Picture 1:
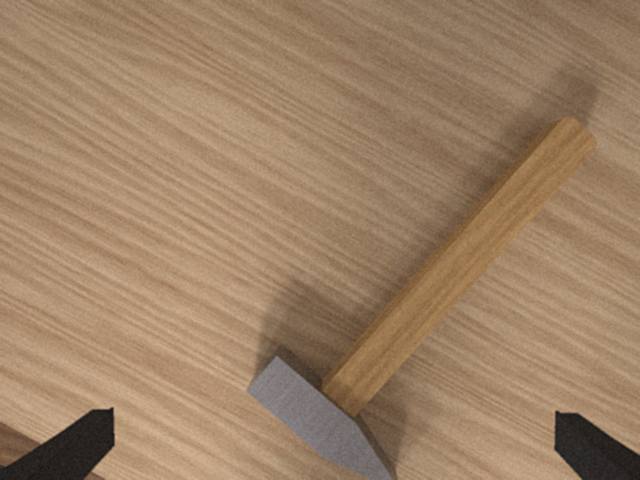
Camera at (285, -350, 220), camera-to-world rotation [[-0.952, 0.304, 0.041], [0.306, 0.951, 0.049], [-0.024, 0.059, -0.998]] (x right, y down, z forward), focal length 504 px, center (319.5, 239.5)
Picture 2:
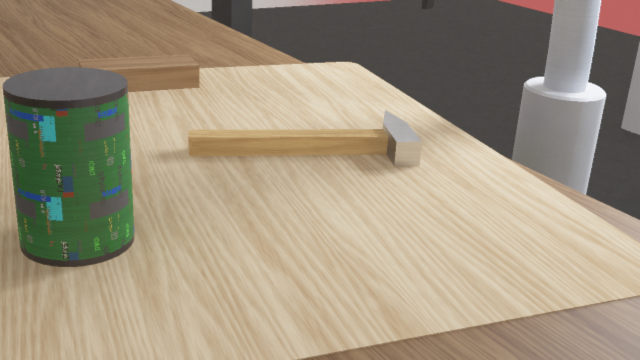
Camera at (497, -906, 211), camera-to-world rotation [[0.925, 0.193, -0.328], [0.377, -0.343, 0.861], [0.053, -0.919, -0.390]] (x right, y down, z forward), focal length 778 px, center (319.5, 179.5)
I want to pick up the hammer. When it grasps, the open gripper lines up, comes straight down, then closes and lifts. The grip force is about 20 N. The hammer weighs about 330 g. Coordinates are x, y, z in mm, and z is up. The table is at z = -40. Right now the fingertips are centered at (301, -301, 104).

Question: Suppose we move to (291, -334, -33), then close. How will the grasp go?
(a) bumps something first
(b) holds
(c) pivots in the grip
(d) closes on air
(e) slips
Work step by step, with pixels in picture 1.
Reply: Open fingertips: (228, 244) and (435, 244)
Their height above the table: 7 mm
Way in: a finger hits the hammer at (441, 255).
Answer: a

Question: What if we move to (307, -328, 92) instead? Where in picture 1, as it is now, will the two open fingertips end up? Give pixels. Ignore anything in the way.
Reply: (79, 316) and (481, 317)

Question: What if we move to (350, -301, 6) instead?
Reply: (107, 362) and (344, 363)

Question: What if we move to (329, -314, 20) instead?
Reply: (128, 327) and (385, 328)

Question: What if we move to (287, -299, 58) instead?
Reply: (216, 359) and (535, 361)

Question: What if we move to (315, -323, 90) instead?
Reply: (60, 341) and (454, 343)

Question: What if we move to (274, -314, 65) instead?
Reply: (235, 309) and (570, 310)

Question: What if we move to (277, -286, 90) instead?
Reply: (238, 429) and (634, 432)
